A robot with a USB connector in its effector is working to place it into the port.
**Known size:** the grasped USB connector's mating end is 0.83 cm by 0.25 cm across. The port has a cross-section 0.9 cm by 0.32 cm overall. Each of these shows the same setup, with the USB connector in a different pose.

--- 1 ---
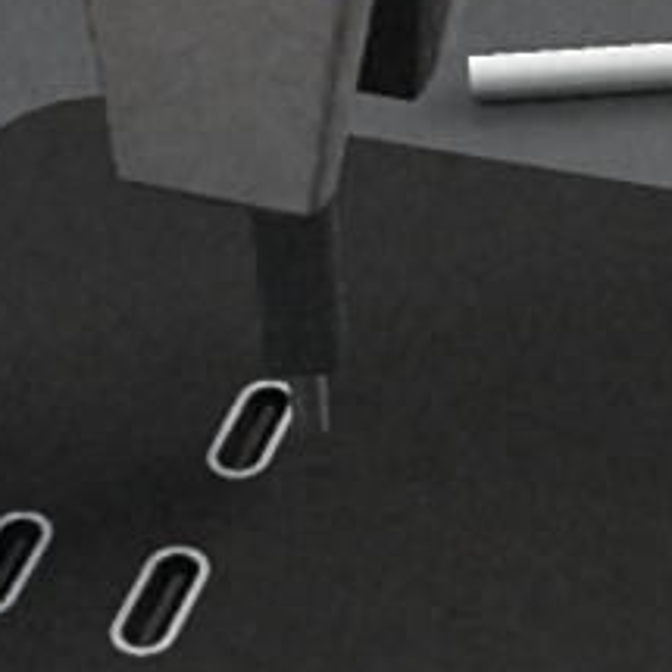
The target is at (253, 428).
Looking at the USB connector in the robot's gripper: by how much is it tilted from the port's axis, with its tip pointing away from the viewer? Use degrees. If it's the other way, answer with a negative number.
-3.2

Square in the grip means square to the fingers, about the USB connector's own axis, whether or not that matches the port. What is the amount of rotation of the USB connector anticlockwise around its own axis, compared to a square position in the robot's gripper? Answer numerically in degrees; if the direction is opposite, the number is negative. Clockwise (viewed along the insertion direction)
+24.0

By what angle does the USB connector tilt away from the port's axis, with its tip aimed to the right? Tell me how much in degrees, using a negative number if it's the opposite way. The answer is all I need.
-1.0
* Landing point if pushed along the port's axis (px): (313, 452)

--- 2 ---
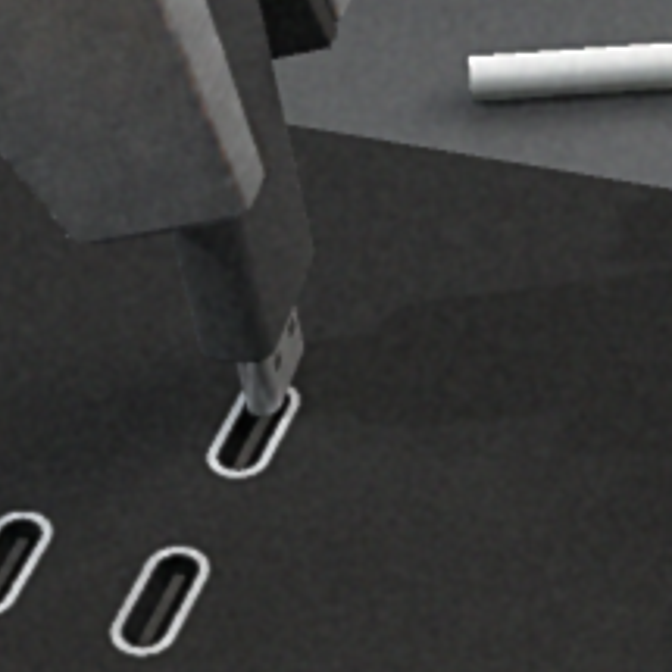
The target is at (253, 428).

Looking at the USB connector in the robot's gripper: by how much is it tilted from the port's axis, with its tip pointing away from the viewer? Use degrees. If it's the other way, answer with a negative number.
-1.2

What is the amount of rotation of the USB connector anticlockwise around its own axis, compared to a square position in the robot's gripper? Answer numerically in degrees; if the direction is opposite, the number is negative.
+0.1

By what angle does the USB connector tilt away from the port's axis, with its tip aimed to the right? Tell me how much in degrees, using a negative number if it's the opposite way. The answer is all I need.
+5.3
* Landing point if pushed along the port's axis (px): (276, 381)

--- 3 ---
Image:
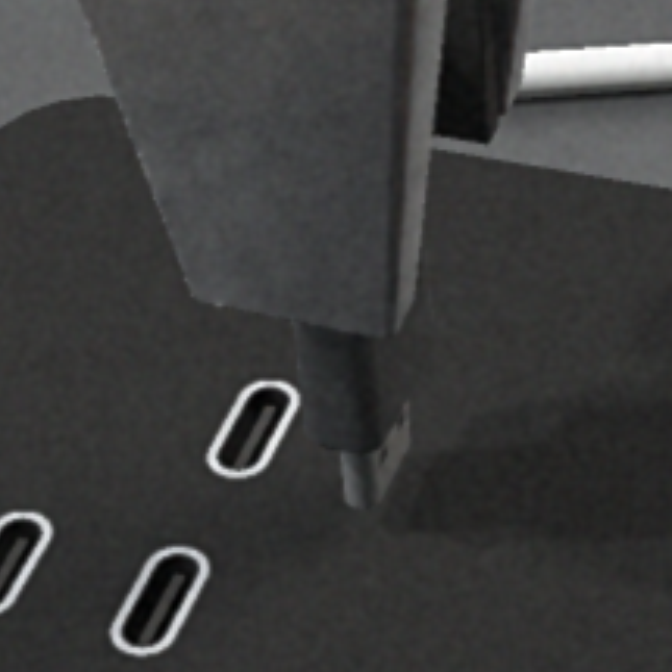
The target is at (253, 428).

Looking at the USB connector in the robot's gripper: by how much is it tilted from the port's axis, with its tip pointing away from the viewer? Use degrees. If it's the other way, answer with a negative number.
-1.9

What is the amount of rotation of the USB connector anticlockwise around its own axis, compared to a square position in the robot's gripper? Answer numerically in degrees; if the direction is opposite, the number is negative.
0.0

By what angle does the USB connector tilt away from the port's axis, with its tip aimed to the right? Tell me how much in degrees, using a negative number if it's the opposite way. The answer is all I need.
-0.1
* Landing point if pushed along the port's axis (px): (380, 499)
